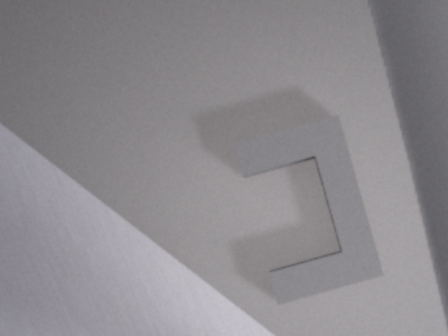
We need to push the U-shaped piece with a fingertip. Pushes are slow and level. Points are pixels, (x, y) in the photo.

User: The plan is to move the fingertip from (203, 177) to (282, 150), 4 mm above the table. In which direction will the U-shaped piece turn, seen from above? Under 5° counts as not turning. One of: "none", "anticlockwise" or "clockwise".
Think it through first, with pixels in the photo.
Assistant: In the photo, it goes mostly right.
The center of mass is at (319, 206).
The push's line passes above the center of mass.
Pushing right, above the center of mass, turns it clockwise.
Answer: clockwise
